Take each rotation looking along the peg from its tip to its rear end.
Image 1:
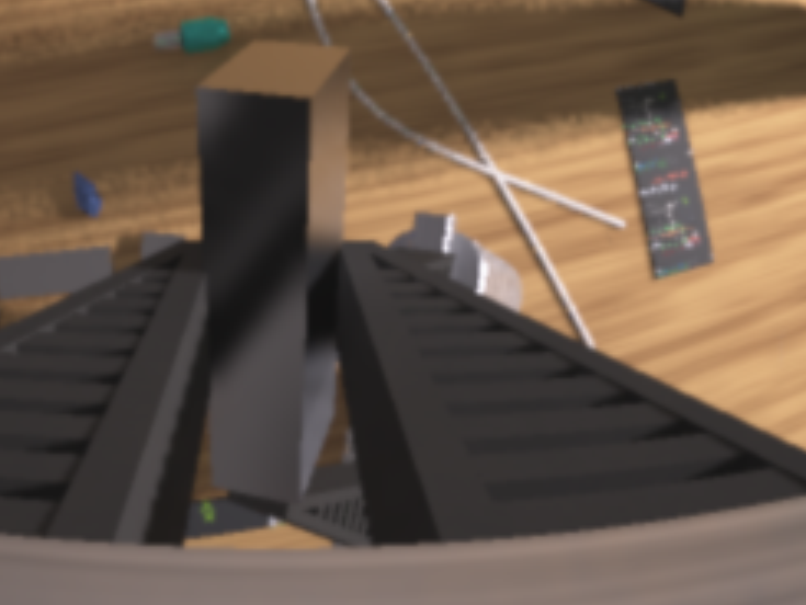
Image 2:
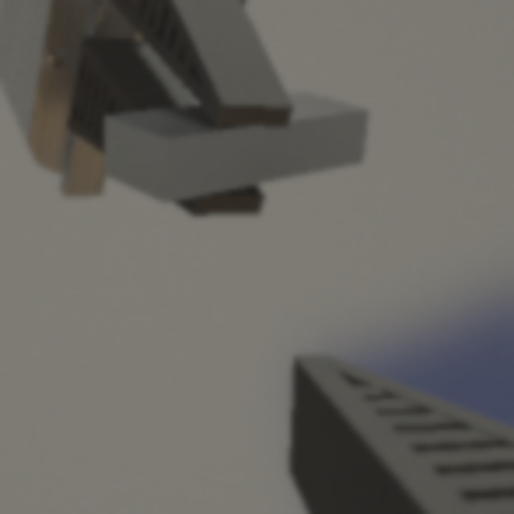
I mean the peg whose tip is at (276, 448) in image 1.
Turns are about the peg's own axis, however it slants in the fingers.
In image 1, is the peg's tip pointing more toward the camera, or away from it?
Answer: Away

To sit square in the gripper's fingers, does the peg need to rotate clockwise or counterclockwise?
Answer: Clockwise
